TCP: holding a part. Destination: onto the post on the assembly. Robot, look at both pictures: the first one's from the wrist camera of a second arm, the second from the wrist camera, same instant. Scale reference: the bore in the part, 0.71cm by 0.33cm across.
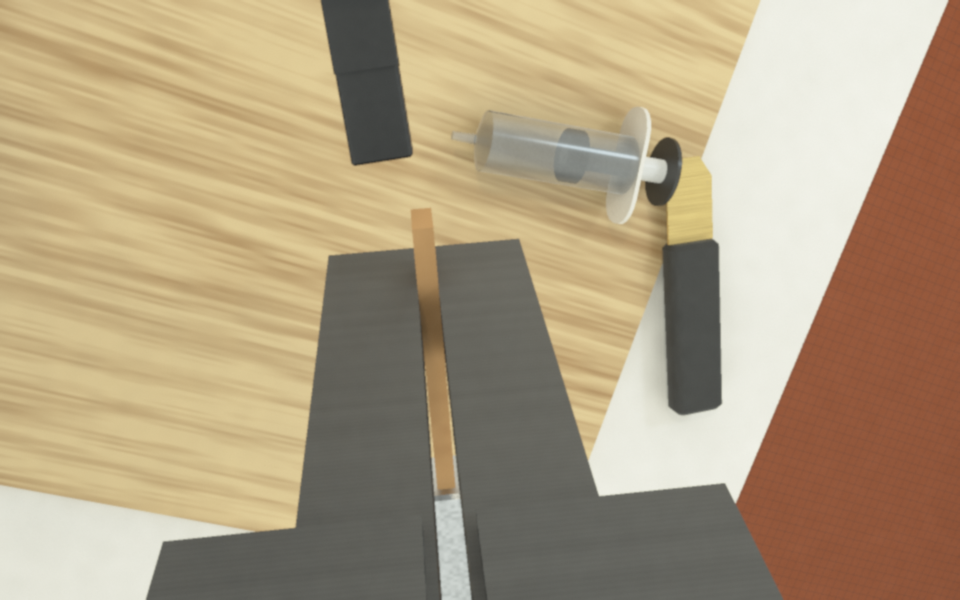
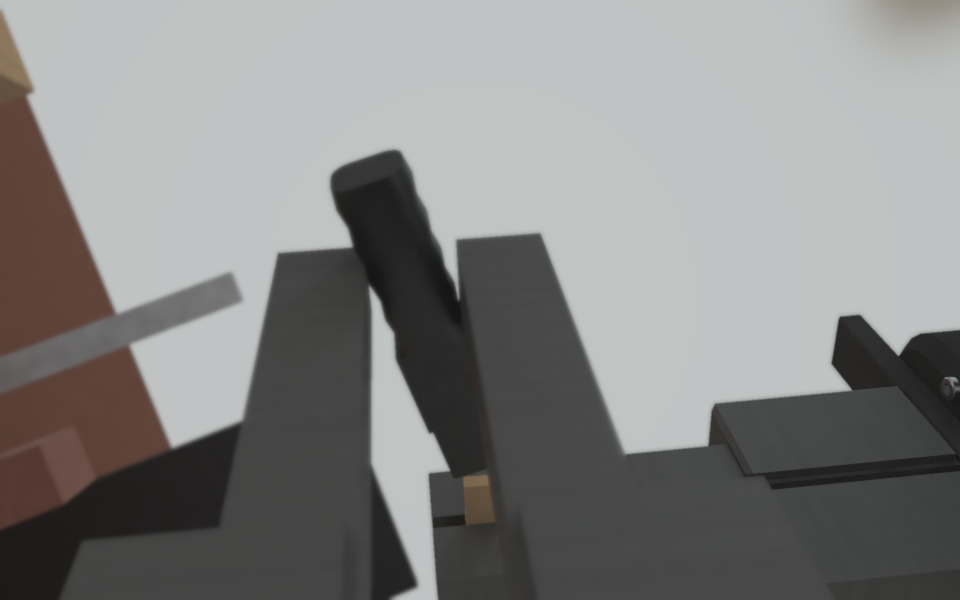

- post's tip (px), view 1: (421, 218)
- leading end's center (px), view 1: (383, 158)
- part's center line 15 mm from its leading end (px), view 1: (363, 37)
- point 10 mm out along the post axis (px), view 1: (415, 146)
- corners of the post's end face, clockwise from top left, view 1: (410, 209), (431, 207), (433, 227), (411, 229)
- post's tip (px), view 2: (482, 480)
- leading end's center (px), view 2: (483, 454)
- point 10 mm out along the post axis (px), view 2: (480, 434)
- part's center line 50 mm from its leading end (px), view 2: (379, 201)
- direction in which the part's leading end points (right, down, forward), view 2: [0.29, 0.79, 0.54]
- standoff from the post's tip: 8.9 mm
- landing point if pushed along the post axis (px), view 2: (485, 496)
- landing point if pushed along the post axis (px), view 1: (390, 221)
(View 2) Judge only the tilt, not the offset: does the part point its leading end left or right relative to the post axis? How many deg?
right, 15°
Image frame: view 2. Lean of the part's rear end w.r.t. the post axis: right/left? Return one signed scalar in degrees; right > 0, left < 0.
-15
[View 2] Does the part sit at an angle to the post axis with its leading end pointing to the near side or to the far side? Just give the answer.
far side
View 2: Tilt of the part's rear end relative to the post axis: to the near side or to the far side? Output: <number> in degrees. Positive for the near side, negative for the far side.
5
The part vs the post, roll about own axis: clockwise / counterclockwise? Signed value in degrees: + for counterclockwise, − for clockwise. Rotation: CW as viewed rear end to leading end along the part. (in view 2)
0
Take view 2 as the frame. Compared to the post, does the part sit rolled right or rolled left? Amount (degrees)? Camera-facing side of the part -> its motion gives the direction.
0°
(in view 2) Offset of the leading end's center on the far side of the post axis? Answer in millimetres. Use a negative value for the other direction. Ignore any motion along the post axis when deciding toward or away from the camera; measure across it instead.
-4.1
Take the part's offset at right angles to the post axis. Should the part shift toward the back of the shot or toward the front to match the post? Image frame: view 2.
Toward the back
